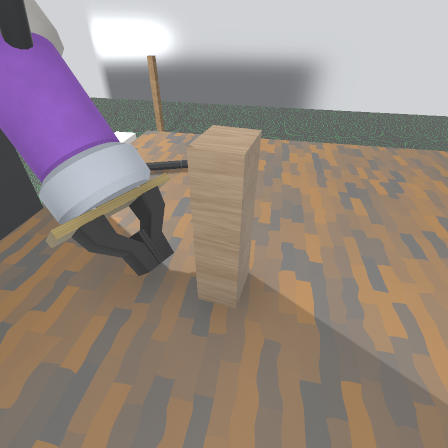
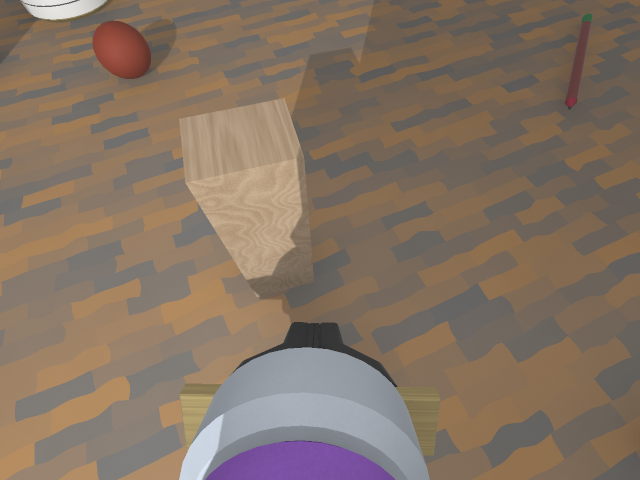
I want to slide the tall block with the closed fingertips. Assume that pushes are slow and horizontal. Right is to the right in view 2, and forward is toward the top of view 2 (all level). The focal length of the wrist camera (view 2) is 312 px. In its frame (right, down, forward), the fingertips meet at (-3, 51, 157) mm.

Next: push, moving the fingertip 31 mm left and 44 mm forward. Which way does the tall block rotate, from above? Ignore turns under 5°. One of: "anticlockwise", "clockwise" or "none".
clockwise

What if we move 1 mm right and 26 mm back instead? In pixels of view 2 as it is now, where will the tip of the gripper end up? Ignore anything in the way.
(315, 397)

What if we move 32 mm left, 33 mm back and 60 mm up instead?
(194, 423)
